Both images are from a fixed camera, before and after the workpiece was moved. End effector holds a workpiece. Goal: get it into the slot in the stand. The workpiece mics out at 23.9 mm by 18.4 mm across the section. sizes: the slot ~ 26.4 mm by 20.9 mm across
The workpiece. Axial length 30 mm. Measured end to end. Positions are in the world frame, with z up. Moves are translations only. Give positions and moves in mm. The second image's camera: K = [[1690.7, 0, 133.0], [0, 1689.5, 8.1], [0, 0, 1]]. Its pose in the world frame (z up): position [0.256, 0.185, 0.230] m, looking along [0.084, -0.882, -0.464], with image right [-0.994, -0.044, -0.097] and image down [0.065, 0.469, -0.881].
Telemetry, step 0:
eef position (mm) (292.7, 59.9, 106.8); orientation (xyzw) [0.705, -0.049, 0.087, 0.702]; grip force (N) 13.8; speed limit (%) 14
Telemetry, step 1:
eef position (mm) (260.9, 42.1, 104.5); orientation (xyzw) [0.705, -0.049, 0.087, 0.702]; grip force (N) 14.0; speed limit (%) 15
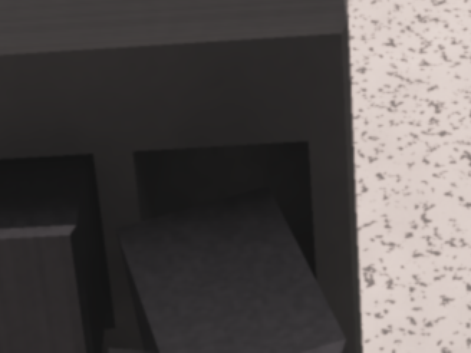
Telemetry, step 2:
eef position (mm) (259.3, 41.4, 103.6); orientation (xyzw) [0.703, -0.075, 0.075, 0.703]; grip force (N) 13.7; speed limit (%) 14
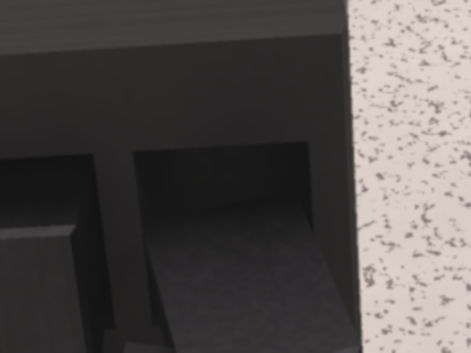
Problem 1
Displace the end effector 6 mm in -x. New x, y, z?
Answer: (253.3, 41.4, 103.6)
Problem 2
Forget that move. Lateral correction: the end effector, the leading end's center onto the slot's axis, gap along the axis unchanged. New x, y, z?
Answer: (259.2, 41.4, 106.5)
